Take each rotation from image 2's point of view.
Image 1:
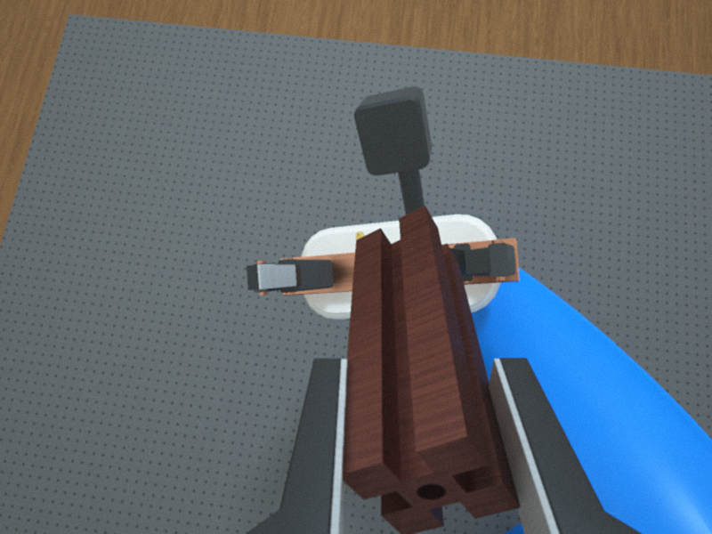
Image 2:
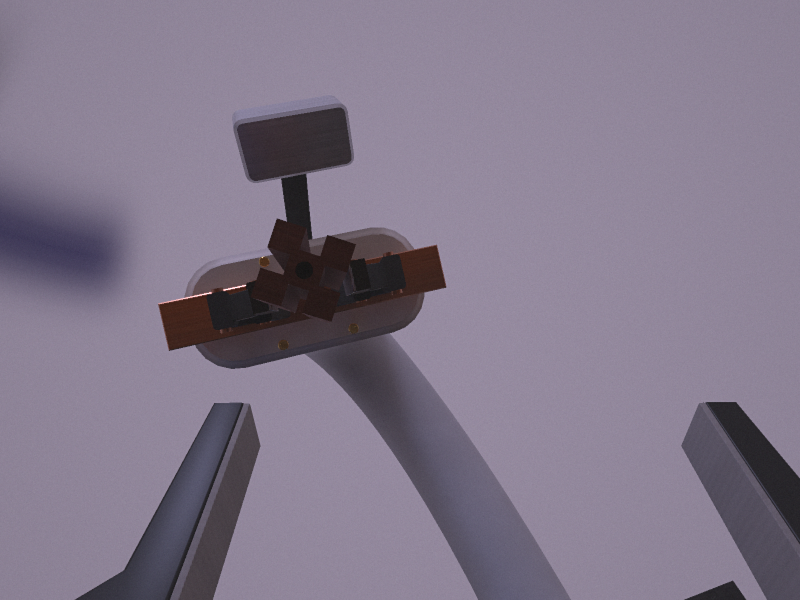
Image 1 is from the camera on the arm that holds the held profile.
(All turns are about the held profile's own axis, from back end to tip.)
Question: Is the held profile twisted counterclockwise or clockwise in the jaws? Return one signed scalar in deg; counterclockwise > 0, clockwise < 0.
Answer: -30

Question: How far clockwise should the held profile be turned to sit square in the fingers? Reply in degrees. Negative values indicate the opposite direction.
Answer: -30
